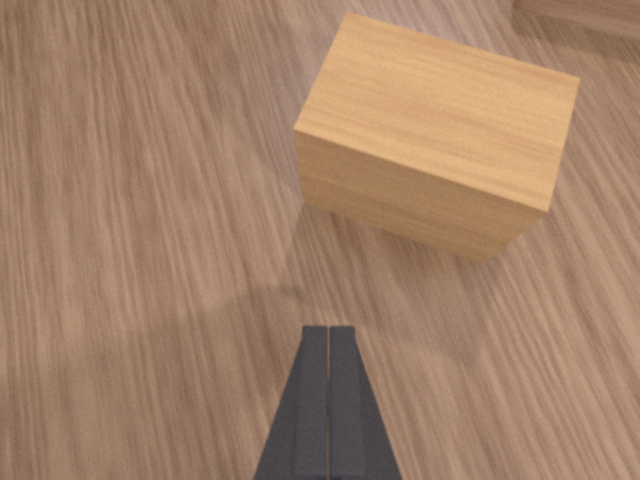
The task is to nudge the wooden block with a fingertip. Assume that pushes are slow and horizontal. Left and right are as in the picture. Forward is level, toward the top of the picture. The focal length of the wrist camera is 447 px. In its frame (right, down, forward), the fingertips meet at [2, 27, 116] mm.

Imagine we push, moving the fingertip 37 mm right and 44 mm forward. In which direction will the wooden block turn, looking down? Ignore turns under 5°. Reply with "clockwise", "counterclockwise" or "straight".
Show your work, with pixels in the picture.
The push goes from [328, 343] to [456, 187].
In the picture, it goes mostly up.
The center of mass is at [421, 148]. Projected to the push's height, it's at [415, 162].
The push's line passes right of the center of mass.
Pushing up, right of the center of mass, turns it counterclockwise.
Answer: counterclockwise
